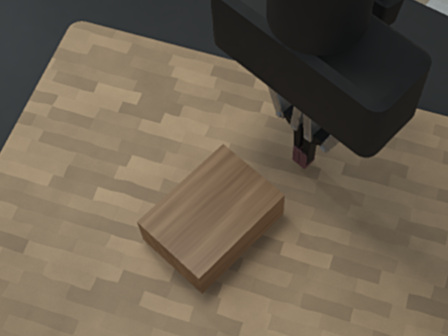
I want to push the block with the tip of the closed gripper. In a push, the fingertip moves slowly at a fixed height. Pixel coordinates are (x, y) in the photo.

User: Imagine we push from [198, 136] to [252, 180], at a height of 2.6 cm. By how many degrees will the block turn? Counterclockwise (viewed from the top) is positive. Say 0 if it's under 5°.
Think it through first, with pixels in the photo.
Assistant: In the photo, it goes mostly right.
The center of mass is at [212, 217]. Projected to the push's height, it's at [212, 212].
The push's line passes above the center of mass.
Pushing right, above the center of mass, turns it clockwise.
Answer: -34
